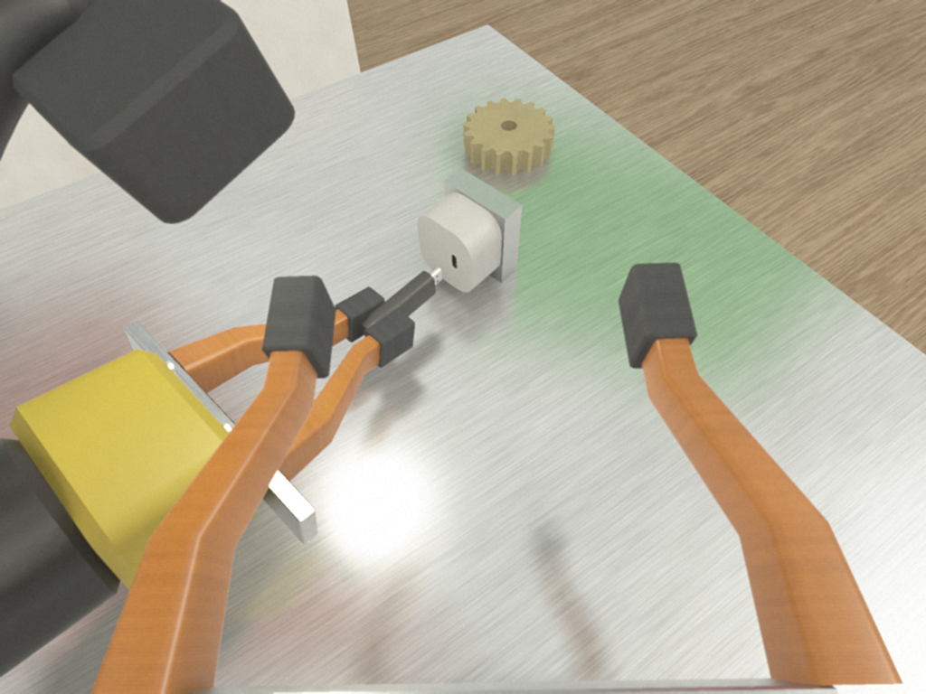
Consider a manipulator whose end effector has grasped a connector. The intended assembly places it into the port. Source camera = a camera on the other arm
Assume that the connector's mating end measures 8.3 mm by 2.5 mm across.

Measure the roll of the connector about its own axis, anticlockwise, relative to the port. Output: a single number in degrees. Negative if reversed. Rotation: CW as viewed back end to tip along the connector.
0
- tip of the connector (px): [440, 273]
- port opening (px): [454, 261]
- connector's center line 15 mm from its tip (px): [417, 292]
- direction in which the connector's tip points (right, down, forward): [0.68, -0.63, 0.38]
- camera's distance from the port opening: 26.1 cm
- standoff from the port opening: 9.4 mm
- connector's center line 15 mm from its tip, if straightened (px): [417, 292]
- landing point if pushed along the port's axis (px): [454, 261]
